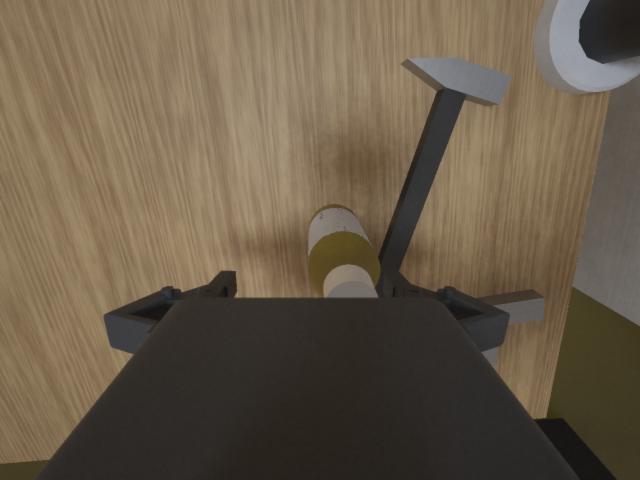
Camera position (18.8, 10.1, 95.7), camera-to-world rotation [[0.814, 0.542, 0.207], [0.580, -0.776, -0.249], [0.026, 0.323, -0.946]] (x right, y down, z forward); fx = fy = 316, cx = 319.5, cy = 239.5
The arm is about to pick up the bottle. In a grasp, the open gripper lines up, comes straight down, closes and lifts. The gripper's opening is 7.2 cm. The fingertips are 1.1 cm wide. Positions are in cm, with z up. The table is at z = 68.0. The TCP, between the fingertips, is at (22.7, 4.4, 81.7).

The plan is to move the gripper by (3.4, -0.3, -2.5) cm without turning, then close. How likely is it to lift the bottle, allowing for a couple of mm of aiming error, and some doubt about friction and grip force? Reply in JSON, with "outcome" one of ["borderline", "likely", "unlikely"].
{"outcome": "borderline"}
